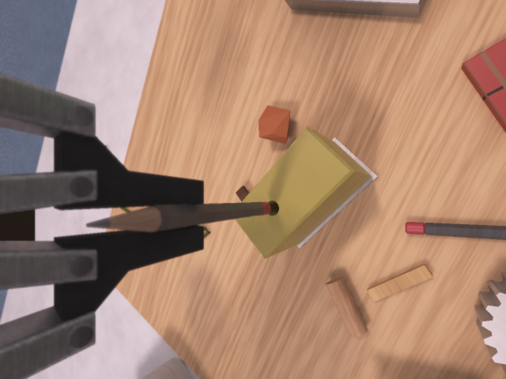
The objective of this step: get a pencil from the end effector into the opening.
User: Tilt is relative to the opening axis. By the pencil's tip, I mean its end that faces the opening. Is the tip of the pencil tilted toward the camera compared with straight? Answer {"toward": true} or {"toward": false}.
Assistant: {"toward": false}

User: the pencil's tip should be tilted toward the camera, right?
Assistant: yes
